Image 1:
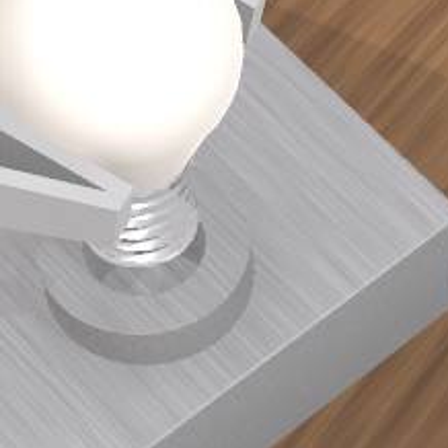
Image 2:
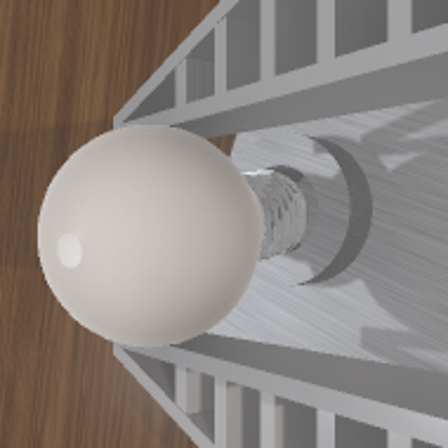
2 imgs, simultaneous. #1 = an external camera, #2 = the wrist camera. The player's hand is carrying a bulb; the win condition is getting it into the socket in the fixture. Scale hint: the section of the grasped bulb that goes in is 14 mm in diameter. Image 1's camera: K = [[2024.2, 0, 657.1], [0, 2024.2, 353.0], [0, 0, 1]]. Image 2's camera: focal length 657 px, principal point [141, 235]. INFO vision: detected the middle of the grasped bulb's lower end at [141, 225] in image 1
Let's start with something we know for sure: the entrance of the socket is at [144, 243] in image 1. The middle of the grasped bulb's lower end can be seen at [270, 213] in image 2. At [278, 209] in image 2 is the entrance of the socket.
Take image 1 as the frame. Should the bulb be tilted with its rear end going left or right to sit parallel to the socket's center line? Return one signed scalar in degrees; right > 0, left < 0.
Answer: -1
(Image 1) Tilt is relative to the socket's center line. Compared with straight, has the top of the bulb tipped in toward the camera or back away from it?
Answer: It has tipped 7 degrees back away from the camera.
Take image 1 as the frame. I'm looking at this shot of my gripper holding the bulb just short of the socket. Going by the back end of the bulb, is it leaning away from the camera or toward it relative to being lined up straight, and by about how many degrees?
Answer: Away from the camera, 7°
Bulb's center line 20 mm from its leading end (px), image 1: [123, 112]
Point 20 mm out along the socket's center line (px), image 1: [125, 150]
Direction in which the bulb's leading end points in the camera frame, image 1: [-0.10, 0.58, 0.80]
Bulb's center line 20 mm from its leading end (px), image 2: [198, 226]
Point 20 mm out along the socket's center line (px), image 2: [201, 206]
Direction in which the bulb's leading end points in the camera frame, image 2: [0.65, -0.12, 0.75]
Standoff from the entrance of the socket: 2.9 mm
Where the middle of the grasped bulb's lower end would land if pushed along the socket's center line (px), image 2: [280, 213]
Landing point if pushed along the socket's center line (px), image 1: [143, 238]
